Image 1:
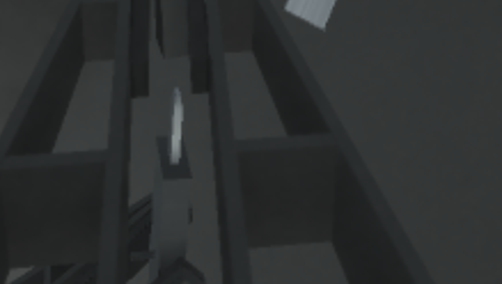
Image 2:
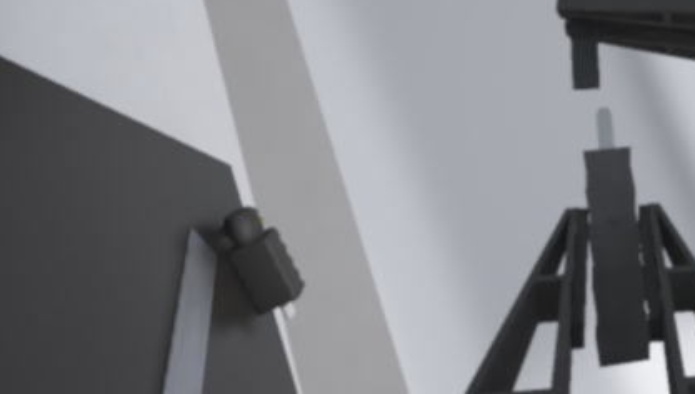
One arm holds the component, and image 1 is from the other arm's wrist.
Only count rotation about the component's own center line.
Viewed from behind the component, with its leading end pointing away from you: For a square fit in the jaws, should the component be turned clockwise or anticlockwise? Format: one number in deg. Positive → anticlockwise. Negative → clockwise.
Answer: -0.2
